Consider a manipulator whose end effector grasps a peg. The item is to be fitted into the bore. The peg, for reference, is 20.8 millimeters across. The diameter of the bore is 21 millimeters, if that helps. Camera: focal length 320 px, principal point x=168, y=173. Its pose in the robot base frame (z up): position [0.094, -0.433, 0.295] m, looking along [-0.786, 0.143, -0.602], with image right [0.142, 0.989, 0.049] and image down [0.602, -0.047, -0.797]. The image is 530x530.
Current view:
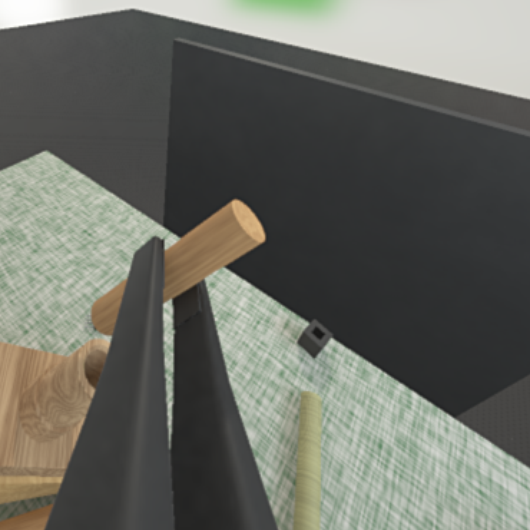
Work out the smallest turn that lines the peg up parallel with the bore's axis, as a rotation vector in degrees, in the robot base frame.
[-1, -4, 3]

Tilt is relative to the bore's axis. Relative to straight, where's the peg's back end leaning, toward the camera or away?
It's leaning toward the camera.

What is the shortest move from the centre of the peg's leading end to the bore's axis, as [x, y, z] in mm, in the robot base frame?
[16.9, 9.5, -8.0]

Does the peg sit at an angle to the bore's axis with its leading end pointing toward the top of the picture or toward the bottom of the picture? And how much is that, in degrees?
3.2° up

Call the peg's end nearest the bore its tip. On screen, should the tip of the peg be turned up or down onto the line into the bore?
down

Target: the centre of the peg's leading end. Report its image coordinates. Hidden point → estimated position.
x=106, y=316

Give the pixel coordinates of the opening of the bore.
x=102, y=367

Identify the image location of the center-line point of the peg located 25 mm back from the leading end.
x=134, y=297

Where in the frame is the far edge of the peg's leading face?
x=118, y=308

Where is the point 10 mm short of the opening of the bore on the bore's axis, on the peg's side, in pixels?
x=113, y=360

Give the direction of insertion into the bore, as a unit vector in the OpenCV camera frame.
[-0.68, 0.64, 0.37]

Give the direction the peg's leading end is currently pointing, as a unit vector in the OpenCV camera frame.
[-0.68, 0.59, 0.43]

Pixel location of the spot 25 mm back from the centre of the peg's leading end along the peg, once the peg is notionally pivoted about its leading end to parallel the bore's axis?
x=135, y=293

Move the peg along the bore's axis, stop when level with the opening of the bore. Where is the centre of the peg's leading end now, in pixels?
x=85, y=332

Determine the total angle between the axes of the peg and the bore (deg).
4.7
